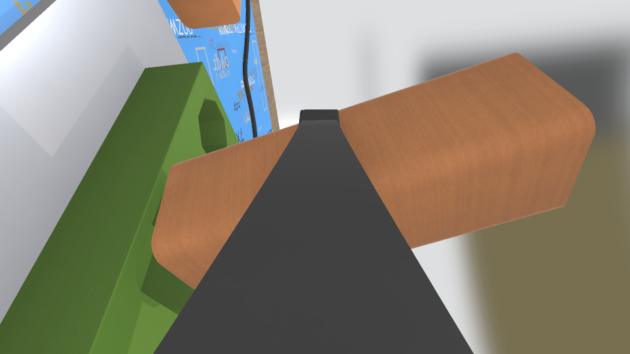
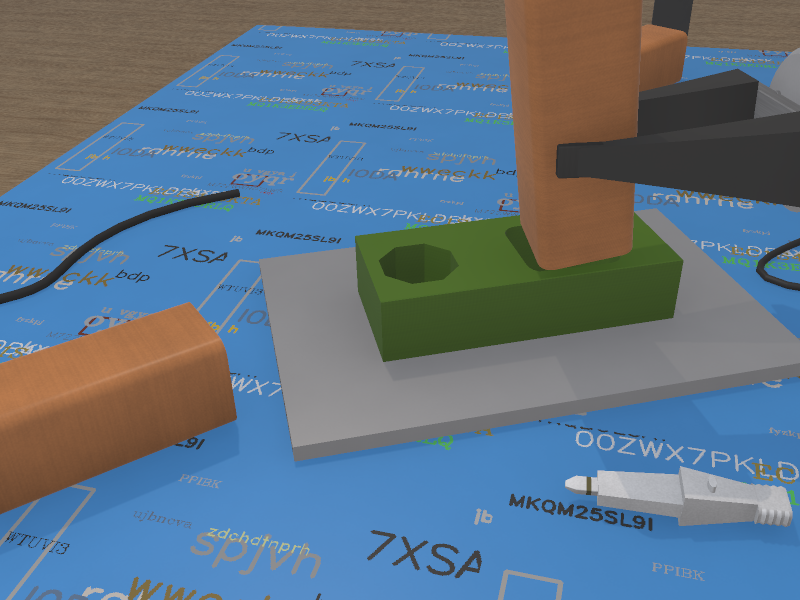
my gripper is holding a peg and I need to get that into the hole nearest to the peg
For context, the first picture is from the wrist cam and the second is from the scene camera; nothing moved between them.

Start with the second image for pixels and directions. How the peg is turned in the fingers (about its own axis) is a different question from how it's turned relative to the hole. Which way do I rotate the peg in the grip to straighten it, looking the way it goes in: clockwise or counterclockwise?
clockwise
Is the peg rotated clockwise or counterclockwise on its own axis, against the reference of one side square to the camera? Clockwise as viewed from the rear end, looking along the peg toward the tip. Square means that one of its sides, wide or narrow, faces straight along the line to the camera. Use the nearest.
Counterclockwise
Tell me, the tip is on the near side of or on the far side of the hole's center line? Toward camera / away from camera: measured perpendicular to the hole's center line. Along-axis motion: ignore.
Near side
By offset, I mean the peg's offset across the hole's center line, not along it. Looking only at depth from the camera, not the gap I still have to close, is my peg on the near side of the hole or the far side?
It's on the near side.
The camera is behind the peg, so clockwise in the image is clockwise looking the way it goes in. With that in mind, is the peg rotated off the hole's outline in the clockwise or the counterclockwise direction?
It's rotated off in the clockwise direction.
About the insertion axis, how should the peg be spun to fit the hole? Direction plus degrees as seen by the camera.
CCW 5°
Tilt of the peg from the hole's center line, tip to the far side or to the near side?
Far side
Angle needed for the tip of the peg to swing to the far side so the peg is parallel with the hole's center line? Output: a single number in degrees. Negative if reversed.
-12
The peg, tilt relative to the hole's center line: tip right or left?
Right
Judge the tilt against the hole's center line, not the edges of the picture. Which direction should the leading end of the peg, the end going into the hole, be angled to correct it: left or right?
left
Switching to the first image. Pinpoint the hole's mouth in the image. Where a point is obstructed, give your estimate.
(180, 250)
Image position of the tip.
(196, 233)
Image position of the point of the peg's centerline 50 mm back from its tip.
(324, 194)
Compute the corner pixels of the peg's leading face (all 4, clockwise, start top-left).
(172, 157), (226, 220), (219, 308), (147, 254)
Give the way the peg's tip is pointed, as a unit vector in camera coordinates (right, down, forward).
[-0.95, 0.30, 0.10]
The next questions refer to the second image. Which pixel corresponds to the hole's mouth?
(561, 243)
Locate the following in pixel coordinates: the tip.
(574, 233)
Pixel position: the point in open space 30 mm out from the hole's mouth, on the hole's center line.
(566, 184)
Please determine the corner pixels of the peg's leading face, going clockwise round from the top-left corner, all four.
(517, 215), (605, 196), (636, 252), (541, 272)
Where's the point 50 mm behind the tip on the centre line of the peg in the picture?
(572, 137)
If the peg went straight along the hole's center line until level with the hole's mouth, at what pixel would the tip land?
(572, 257)
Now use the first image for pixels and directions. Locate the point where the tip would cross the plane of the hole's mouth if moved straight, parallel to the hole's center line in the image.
(165, 235)
